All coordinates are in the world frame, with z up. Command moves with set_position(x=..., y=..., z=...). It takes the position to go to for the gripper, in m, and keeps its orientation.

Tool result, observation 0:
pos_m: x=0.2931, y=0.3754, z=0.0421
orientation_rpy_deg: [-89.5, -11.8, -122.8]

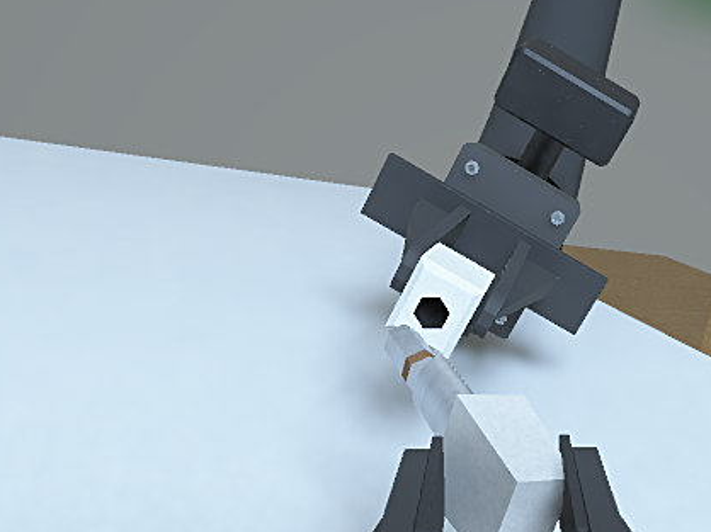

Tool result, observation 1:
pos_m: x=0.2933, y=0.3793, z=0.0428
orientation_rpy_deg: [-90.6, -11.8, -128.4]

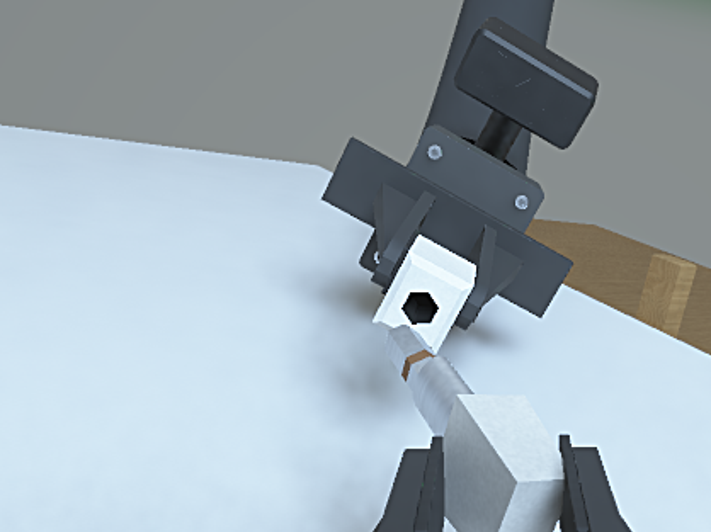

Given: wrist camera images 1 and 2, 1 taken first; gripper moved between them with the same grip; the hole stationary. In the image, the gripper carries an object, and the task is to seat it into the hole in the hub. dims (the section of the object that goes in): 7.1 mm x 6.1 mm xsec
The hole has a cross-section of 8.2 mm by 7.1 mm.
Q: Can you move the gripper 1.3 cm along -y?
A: set_position(x=0.2933, y=0.3663, z=0.0428)
